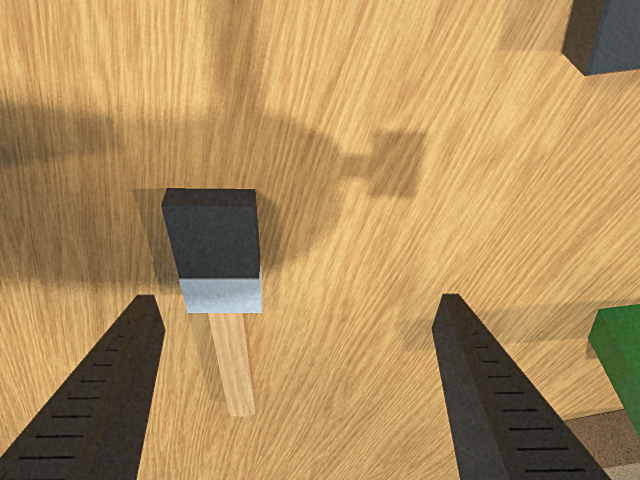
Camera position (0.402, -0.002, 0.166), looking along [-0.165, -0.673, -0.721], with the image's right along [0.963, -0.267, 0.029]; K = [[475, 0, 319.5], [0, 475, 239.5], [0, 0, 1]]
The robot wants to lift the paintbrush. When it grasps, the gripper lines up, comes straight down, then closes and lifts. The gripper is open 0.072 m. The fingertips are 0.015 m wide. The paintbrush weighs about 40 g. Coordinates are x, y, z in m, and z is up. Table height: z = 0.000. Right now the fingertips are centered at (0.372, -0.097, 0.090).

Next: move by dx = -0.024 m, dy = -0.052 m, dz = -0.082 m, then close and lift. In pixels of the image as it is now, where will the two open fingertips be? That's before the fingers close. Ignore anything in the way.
(206, 246) and (360, 246)

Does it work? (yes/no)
no

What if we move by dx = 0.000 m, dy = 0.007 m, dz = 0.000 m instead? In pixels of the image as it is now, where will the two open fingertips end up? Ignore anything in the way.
(146, 297) and (434, 296)

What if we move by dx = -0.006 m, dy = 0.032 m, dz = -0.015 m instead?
(85, 188) and (386, 190)
